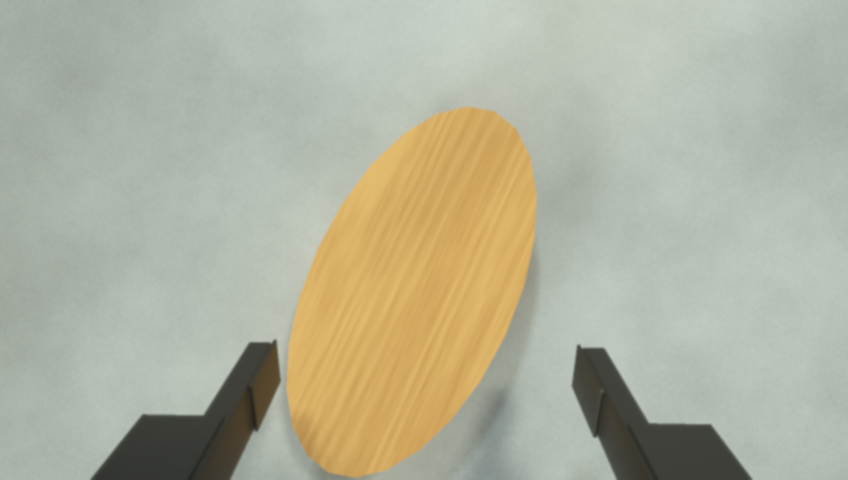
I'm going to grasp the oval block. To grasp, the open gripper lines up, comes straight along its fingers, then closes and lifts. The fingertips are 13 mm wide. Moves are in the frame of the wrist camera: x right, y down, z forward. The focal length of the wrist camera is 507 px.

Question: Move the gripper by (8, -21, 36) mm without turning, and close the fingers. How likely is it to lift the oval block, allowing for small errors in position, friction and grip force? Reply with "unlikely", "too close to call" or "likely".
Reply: unlikely

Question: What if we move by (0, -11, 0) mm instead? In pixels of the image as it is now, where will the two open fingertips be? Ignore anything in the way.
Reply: (279, 318) and (574, 323)

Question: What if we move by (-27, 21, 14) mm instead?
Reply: (197, 423) and (462, 427)
